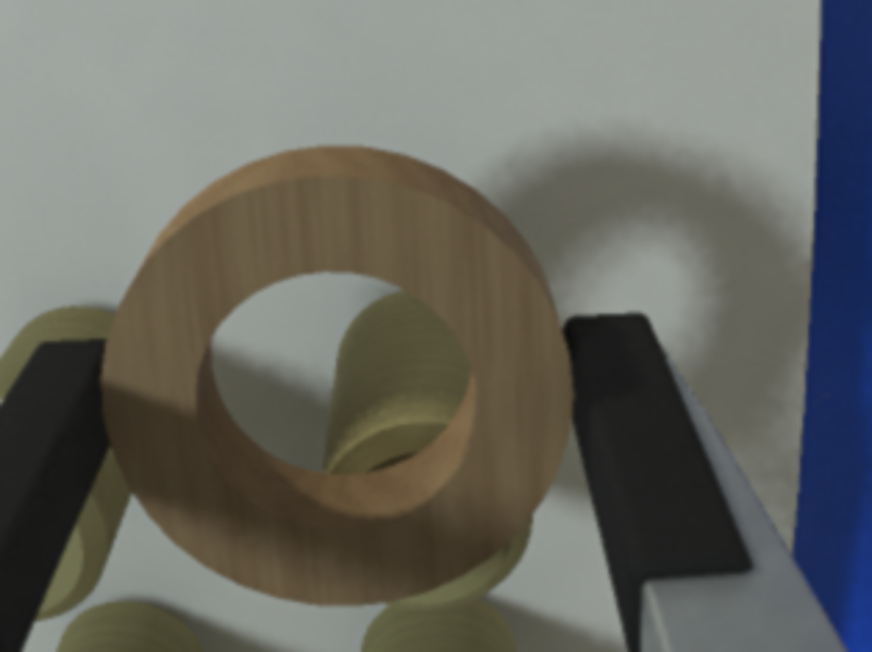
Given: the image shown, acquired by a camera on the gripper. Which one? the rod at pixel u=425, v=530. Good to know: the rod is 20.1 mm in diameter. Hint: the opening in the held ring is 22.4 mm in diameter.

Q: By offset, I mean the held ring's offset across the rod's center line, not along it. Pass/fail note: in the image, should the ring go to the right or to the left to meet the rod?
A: To the right

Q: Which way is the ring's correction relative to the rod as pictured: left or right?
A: Right

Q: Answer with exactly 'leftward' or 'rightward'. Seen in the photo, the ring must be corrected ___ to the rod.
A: rightward

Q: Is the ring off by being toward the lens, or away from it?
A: Toward the lens, 17.4 mm.
